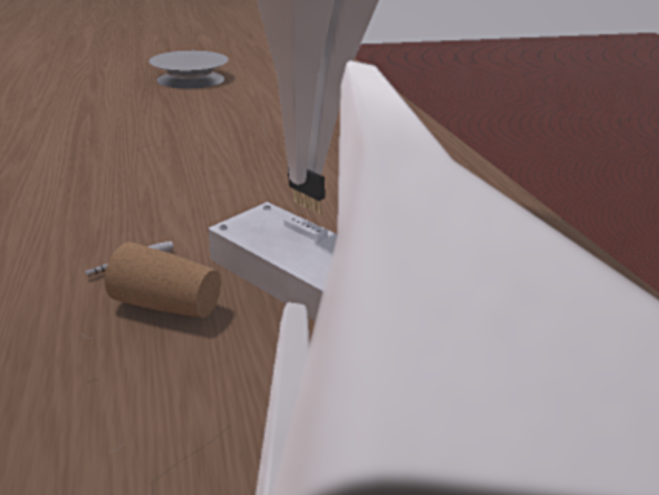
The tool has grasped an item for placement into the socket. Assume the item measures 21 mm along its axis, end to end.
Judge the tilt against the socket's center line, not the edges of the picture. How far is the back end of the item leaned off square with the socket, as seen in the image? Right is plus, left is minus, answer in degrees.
-4°
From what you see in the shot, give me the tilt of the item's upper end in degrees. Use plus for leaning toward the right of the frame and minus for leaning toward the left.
-4°
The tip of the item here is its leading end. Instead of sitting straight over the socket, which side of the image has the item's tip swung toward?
Right
